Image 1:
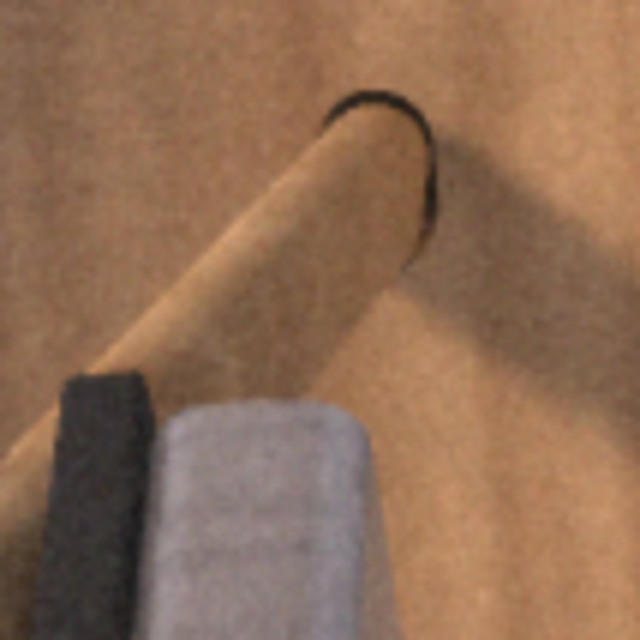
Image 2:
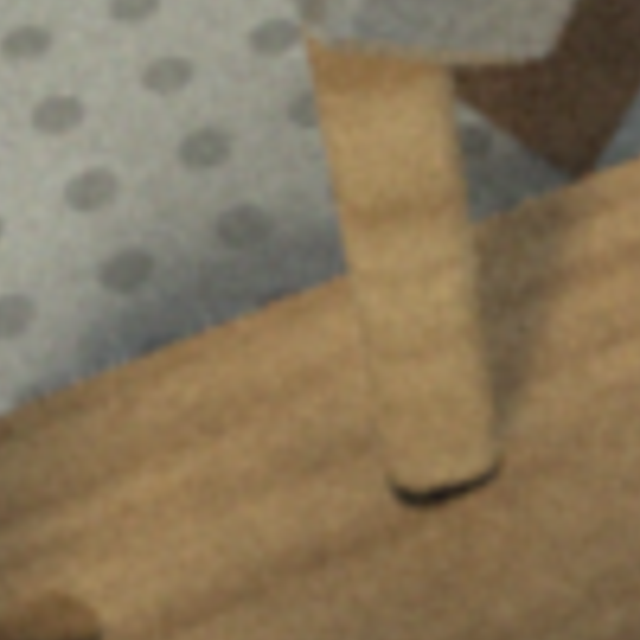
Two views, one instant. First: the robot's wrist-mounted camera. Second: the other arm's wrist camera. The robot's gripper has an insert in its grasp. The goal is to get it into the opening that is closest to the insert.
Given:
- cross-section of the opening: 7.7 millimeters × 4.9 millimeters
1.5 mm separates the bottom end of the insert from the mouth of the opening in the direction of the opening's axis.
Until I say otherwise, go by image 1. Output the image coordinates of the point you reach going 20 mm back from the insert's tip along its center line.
(265, 314)

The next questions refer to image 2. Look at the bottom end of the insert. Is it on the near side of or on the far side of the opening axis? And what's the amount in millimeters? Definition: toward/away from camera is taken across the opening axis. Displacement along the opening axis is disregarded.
0 mm

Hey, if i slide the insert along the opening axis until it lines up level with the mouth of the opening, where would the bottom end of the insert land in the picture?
(445, 470)

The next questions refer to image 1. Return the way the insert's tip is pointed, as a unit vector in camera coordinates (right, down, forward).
[0.09, -0.06, 0.99]

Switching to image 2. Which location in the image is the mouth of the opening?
(445, 469)

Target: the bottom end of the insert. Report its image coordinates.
(442, 456)

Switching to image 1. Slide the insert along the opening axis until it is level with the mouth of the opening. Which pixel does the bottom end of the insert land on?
(376, 181)

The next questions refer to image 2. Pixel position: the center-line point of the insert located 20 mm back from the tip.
(414, 275)

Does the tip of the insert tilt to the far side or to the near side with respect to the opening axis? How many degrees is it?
5 deg to the far side

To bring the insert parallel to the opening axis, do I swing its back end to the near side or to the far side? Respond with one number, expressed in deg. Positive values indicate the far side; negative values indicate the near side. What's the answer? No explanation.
5

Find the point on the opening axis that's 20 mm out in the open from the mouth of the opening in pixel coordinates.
(403, 268)

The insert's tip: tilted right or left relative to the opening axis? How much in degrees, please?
1 deg left

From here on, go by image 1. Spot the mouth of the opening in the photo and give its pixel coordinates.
(377, 180)

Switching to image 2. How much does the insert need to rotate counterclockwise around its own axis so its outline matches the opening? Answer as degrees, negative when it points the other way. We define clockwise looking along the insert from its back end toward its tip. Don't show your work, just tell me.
12

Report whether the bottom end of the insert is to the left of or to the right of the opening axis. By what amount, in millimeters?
0 mm

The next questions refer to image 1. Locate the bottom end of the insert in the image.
(373, 189)

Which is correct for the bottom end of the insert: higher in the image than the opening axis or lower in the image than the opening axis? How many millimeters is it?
0 mm
